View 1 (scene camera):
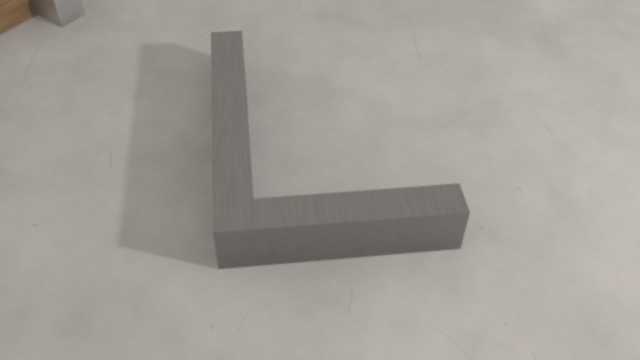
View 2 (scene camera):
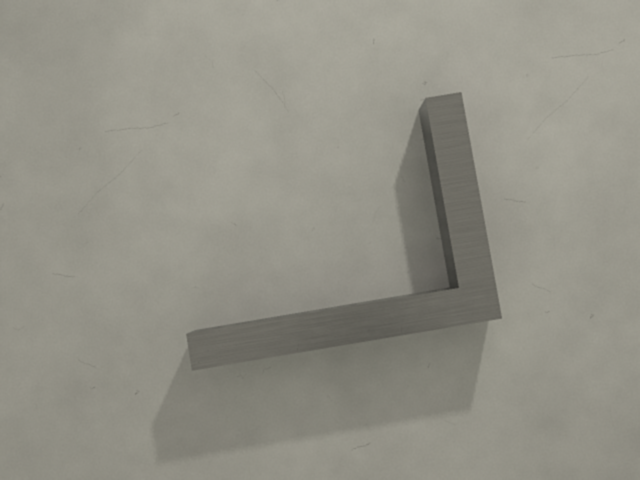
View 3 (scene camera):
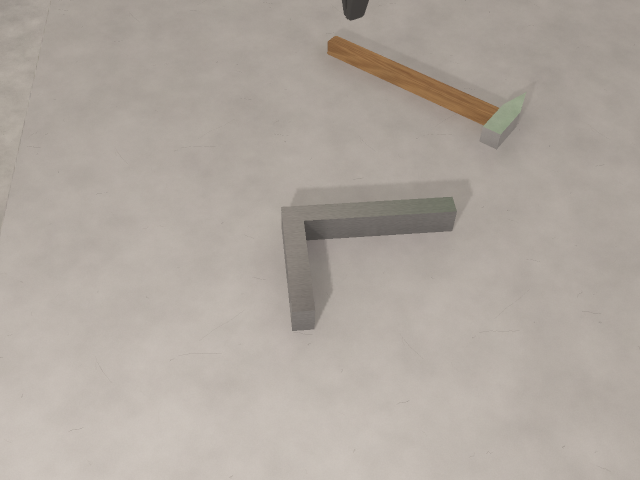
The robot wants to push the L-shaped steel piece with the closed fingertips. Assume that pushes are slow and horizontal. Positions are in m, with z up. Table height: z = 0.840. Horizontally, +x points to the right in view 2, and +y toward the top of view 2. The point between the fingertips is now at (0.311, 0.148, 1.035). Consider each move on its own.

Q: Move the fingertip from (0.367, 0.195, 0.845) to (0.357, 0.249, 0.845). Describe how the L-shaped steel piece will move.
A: It slides, and turns counterclockwise by about 20° (seen from above).

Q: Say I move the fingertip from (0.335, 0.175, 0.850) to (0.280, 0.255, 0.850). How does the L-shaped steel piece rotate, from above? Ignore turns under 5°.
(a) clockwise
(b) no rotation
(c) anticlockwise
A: a

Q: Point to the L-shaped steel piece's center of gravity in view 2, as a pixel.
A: (386, 273)

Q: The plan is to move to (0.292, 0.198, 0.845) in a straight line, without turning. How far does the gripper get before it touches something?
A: About 0.181 m

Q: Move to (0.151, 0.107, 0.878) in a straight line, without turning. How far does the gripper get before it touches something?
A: All the way

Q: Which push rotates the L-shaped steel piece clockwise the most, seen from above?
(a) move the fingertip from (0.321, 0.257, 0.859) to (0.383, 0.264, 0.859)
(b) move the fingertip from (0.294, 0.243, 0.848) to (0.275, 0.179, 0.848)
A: (a)

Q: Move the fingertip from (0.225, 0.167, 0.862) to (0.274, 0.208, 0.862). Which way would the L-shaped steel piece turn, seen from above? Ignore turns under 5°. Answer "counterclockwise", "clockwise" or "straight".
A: clockwise

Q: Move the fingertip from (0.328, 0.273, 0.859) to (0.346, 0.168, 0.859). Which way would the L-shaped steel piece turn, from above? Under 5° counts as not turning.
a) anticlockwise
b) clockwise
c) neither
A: b

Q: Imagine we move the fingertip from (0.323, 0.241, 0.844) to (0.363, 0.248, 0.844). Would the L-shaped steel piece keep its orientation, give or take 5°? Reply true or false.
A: true

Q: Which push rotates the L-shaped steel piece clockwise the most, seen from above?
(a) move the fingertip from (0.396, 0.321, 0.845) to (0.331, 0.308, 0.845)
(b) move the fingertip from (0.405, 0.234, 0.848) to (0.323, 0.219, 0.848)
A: (b)
